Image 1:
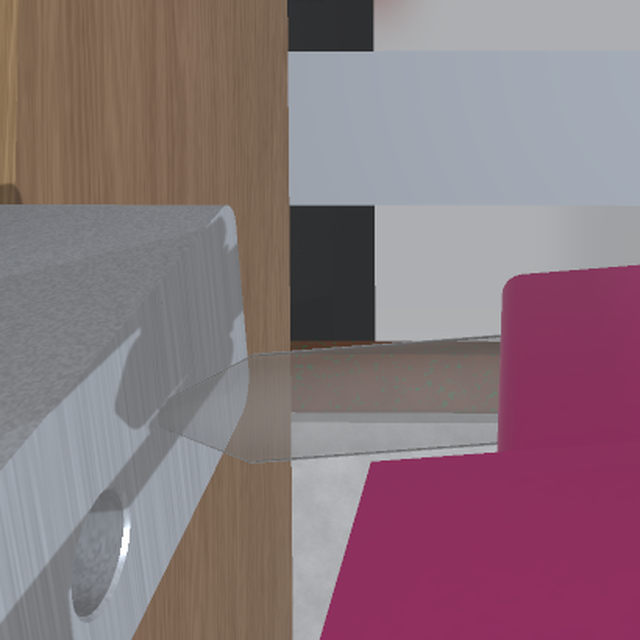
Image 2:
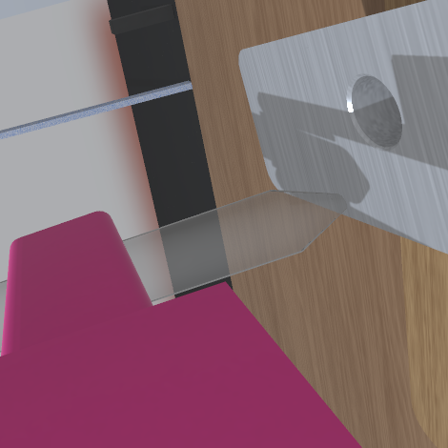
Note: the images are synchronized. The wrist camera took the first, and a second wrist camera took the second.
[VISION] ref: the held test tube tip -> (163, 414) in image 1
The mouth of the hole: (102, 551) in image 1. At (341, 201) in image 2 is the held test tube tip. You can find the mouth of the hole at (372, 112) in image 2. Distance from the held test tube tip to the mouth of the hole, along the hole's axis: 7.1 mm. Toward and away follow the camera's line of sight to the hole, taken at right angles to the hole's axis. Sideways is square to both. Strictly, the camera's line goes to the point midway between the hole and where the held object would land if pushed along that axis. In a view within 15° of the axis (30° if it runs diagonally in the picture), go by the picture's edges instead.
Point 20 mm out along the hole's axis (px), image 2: (263, 140)
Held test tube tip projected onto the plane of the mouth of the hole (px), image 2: (378, 192)

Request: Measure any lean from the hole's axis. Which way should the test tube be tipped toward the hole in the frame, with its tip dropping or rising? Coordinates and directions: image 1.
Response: rising

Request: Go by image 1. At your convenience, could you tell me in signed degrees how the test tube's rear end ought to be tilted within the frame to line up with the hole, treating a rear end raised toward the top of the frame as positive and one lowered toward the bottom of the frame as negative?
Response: -4.1°
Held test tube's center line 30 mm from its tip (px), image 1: (409, 395)
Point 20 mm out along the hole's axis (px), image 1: (267, 552)

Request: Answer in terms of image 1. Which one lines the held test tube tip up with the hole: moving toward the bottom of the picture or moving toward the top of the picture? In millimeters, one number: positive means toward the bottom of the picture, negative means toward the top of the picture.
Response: 15.0

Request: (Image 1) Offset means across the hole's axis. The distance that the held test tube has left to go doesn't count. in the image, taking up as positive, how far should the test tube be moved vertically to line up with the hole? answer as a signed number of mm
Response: -15.0 mm
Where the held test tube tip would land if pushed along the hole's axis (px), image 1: (104, 414)

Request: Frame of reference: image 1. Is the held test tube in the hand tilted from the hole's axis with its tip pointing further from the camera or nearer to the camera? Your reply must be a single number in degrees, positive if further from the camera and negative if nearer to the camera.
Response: 2.7
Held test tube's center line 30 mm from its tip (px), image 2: (190, 252)
